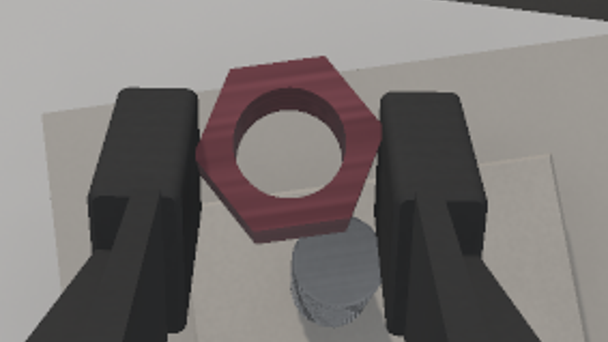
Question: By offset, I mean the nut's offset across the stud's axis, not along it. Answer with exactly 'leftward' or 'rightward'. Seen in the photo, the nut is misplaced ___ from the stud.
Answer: leftward
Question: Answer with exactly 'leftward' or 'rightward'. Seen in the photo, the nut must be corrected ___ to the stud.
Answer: rightward
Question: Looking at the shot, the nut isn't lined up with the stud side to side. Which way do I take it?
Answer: Right
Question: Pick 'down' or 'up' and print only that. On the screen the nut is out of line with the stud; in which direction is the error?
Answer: up
